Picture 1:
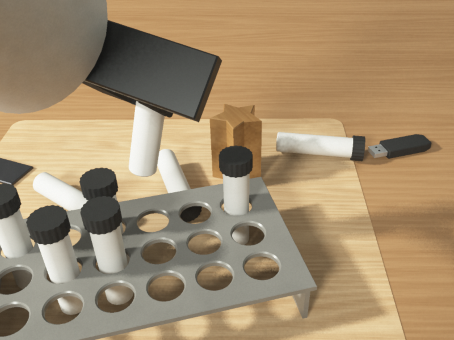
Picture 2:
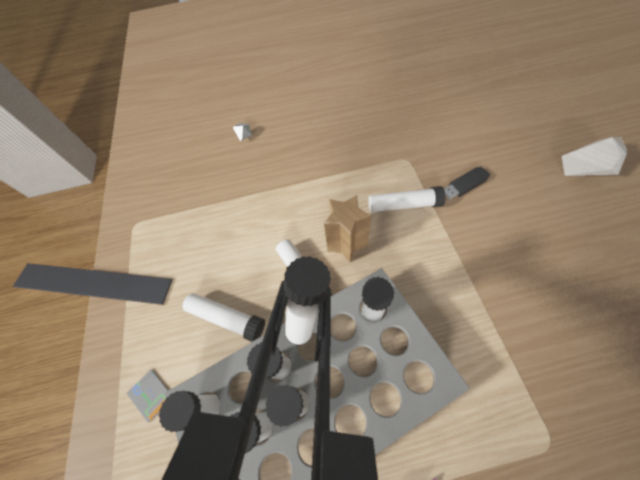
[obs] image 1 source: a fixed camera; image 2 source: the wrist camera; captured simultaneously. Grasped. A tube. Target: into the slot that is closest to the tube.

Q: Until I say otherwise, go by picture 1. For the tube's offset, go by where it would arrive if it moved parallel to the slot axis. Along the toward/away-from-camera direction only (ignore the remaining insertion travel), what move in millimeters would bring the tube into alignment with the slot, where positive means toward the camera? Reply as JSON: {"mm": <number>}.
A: {"mm": 4.8}

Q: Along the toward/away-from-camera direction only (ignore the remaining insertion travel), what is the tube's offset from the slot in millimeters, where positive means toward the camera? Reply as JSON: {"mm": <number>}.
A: {"mm": -4.8}

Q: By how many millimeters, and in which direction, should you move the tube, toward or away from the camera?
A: 4.8 mm toward the camera

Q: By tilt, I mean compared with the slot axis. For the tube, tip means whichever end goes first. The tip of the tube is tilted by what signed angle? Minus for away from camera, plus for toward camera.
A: +2°

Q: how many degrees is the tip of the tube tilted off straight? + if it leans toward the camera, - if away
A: +2°

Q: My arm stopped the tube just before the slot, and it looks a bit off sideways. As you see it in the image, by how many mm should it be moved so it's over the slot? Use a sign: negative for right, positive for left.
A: -1.5 mm

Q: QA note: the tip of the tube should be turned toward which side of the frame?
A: Right

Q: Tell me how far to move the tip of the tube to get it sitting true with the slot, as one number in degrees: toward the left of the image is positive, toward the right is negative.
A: -14°

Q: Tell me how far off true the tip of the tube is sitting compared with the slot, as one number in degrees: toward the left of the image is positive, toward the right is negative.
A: 14°
